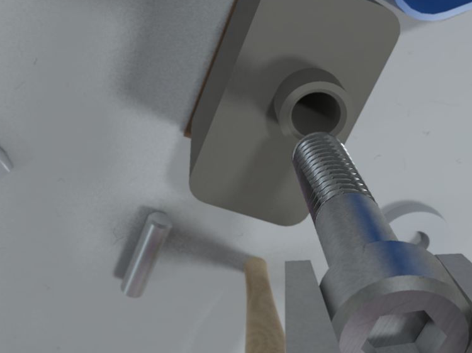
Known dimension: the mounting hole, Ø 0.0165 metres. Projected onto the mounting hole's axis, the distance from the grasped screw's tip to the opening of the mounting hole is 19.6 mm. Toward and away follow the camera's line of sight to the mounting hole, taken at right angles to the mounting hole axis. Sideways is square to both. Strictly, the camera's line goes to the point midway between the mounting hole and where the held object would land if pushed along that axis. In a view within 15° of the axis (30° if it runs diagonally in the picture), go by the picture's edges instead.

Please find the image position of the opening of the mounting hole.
(317, 117)
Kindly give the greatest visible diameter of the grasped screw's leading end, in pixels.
49 px
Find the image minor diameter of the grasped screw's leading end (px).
43 px
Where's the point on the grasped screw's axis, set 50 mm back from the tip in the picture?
(364, 256)
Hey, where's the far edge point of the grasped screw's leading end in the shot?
(327, 174)
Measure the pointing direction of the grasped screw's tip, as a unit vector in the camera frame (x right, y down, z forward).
[-0.01, -0.35, 0.94]
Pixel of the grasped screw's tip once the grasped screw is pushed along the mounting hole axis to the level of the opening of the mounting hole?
(305, 127)
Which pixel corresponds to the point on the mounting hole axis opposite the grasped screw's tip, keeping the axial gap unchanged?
(330, 143)
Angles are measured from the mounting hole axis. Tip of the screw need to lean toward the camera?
Yes
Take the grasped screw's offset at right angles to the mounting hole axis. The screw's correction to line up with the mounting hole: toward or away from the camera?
Toward
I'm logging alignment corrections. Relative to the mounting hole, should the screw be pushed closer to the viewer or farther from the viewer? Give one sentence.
It should be pushed closer to the viewer.
